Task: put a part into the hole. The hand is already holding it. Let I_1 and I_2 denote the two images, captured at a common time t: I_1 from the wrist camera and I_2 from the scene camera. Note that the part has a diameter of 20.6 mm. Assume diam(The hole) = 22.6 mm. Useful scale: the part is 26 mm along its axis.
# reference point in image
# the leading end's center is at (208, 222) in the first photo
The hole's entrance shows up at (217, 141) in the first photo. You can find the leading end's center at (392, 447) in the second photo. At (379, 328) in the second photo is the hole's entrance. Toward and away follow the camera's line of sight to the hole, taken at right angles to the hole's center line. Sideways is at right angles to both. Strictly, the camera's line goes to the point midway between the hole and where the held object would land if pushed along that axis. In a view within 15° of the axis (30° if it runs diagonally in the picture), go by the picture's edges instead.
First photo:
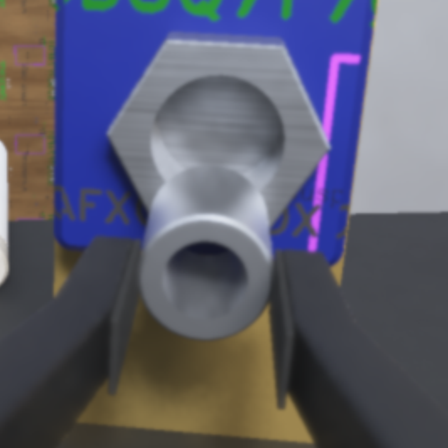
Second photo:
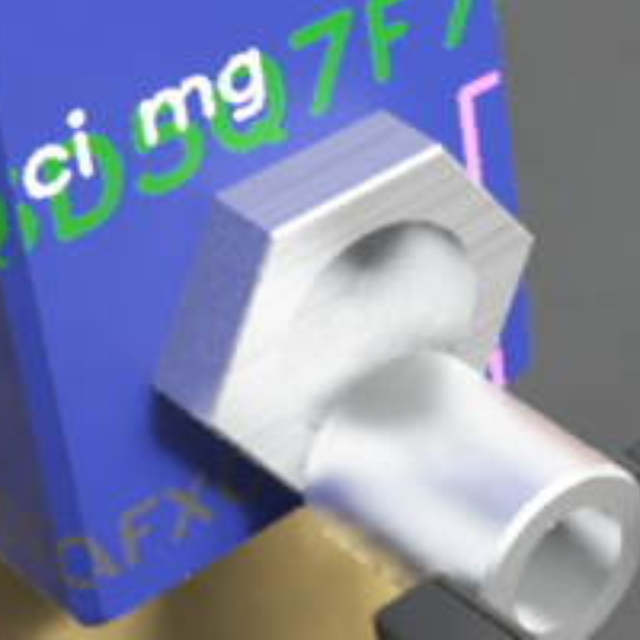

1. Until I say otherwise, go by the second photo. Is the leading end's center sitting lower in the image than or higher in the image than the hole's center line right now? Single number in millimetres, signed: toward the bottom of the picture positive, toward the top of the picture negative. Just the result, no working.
8.4
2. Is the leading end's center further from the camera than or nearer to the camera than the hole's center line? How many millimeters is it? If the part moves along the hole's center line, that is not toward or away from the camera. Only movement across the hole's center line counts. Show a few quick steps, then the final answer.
The second photo: leading end at (392, 447), hole at (379, 328)
The first photo: leading end at (208, 222), hole at (217, 141)
Let g be the gap along the axis, d the offset away from the second photo's camera, and s the offset downward in the second photo
s ≈ 8.4 mm
In the second photo it looks 7.9 mm out along the axis: 0.74 g + 0.67 d - 0.01 s = 7.9
In the first photo it looks 14.0 mm out along the axis: 0.25 g + 0.81 d + 0.53 s = 14.0
Solving: g = 0.2 mm, d = 11.7 mm
Answer: 11.7 mm further
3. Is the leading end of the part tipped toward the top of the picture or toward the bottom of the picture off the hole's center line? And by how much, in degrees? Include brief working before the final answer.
Leading end at (392, 447)
20 mm back along its center line: (525, 539)
If it were straight, that would be at (523, 539)
The difference has a component of 1.4 px toward the top of the picture
At about 11.05 px/mm, that's 1.4 / 11.05 = 0.1 mm
Its tail end leans asin(0.1 / 20) = 0° that way
Answer: 0°
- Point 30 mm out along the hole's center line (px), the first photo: (213, 196)
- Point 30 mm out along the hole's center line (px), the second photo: (583, 466)
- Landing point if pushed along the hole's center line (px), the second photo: (391, 446)
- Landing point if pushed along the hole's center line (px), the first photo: (208, 221)
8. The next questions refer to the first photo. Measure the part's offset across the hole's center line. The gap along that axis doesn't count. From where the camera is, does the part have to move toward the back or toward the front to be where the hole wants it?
front
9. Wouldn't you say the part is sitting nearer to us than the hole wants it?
No
